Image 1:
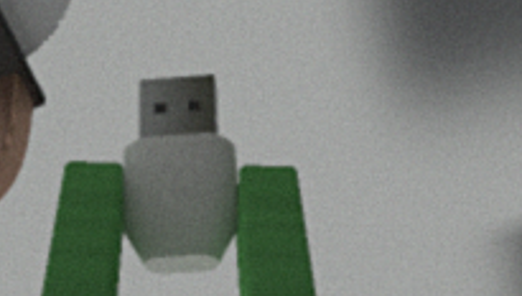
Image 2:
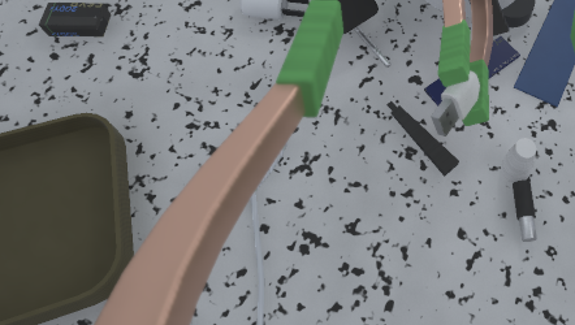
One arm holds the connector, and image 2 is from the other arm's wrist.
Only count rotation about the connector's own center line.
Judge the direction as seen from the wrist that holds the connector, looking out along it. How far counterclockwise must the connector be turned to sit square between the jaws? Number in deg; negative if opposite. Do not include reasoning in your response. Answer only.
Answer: -7
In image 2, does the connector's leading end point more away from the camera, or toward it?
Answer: Toward
